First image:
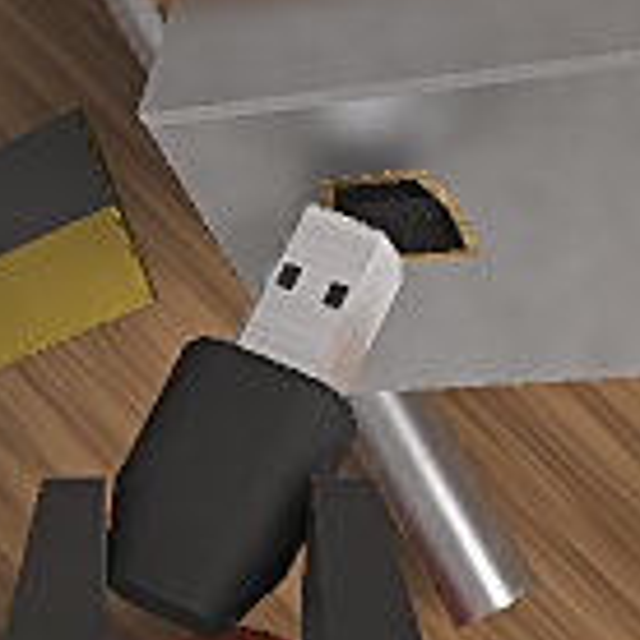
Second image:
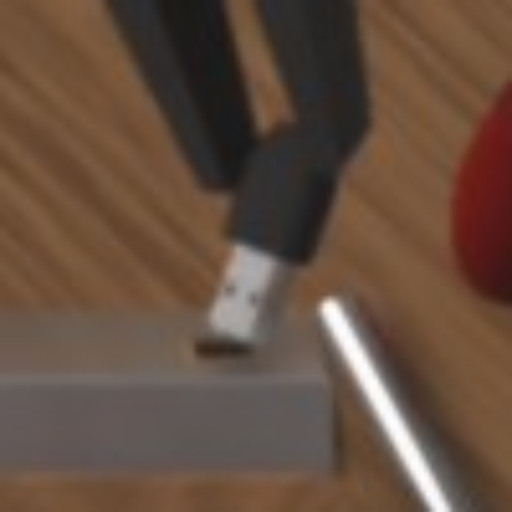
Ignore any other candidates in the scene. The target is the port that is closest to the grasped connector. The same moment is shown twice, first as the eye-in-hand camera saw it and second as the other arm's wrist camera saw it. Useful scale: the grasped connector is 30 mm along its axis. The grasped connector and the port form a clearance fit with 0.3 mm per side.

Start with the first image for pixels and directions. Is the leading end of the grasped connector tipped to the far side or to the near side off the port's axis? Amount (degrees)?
16 degrees to the near side

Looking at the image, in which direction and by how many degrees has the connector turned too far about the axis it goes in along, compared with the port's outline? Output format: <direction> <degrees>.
clockwise 23

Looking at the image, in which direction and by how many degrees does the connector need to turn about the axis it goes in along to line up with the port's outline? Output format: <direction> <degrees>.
counterclockwise 23
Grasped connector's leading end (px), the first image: (349, 238)
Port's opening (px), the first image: (393, 219)
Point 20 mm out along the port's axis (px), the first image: (339, 451)
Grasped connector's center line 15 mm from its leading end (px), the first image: (255, 421)
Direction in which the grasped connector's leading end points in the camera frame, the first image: [0.44, -0.87, 0.23]
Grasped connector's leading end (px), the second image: (237, 333)
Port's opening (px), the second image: (222, 350)
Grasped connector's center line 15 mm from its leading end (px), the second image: (272, 230)
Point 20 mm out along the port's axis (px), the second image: (223, 209)
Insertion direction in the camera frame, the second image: [-0.02, 0.99, 0.11]
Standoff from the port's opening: 3.0 mm
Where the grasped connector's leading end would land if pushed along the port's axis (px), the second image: (237, 354)
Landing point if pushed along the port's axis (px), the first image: (357, 205)
